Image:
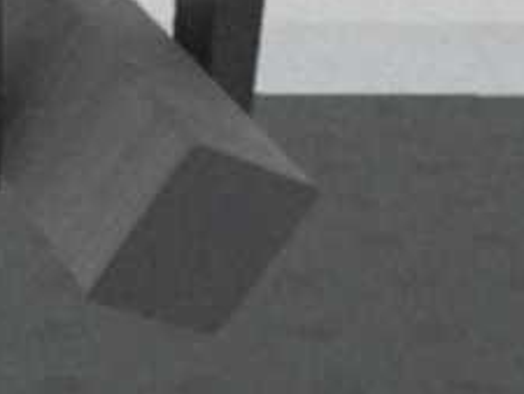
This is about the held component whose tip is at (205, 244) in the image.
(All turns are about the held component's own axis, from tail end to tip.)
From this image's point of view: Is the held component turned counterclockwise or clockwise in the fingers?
clockwise

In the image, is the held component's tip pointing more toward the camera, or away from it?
toward

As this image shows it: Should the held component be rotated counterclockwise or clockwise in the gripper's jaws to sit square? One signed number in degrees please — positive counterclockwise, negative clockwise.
26

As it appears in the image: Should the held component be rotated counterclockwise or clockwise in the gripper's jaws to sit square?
counterclockwise

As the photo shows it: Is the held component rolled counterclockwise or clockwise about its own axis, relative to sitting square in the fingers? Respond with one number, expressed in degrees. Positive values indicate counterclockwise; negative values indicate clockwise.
-26
